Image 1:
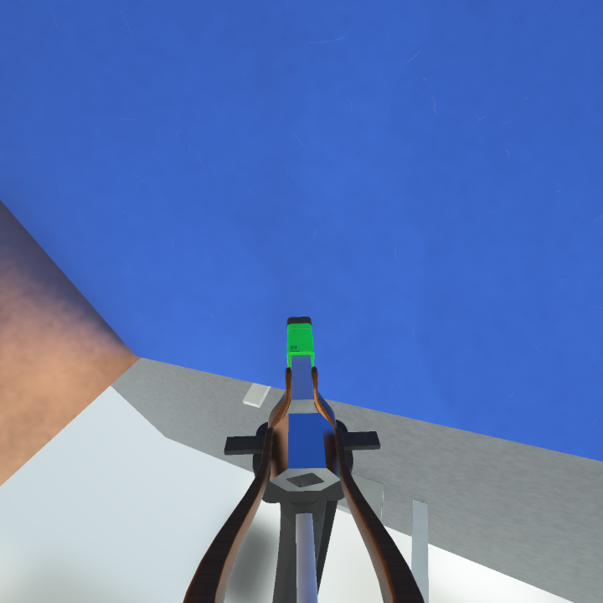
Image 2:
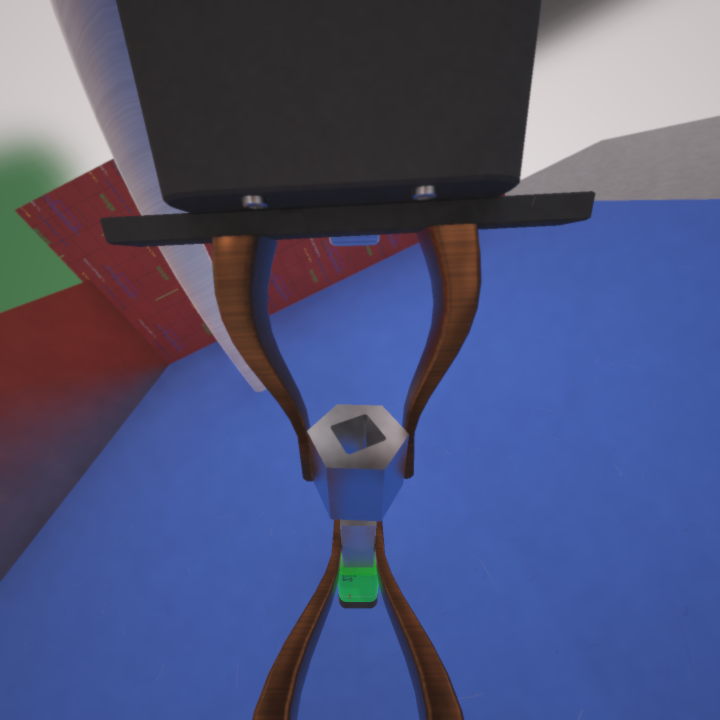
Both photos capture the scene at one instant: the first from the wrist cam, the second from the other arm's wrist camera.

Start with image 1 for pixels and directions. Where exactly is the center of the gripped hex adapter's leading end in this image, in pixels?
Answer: (303, 426)
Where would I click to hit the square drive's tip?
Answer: (302, 405)
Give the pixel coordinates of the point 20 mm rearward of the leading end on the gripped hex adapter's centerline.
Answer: (305, 471)
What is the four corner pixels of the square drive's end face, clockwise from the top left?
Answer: (290, 400), (314, 399), (313, 411), (291, 411)
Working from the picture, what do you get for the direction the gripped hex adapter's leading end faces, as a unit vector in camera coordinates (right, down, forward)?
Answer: [-0.03, -0.61, 0.80]
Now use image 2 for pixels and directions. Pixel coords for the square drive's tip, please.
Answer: (358, 508)
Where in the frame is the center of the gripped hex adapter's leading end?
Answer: (357, 483)
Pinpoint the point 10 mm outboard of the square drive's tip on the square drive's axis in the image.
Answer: (358, 491)
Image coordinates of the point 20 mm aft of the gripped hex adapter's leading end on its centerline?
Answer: (357, 440)
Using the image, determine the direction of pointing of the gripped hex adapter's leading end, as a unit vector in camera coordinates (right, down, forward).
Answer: [0.00, 0.86, 0.51]
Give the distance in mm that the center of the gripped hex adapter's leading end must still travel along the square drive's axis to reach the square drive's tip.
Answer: 12.2 mm
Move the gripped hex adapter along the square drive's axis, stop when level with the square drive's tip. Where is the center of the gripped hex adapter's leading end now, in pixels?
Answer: (357, 504)
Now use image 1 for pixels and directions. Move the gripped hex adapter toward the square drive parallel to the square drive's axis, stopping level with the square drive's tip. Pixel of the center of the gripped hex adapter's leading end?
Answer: (302, 404)
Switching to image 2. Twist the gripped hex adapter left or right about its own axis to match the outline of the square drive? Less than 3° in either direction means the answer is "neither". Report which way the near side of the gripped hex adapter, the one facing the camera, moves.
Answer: left
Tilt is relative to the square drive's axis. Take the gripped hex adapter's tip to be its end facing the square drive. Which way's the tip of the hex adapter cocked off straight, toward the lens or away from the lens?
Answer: Toward
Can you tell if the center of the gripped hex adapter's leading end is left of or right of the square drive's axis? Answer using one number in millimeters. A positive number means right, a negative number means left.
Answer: -0.1
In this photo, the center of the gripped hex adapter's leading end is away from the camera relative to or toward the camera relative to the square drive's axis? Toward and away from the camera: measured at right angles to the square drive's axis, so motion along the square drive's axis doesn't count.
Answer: away
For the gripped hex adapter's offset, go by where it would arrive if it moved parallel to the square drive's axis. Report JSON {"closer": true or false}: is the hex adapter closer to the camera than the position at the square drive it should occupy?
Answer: {"closer": false}
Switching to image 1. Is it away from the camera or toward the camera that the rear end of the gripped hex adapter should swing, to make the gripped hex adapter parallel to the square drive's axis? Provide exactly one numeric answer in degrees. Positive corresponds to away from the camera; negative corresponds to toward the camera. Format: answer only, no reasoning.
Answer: 1.9
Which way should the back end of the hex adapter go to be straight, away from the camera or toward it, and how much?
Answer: Away from the camera, 1.9 degrees.
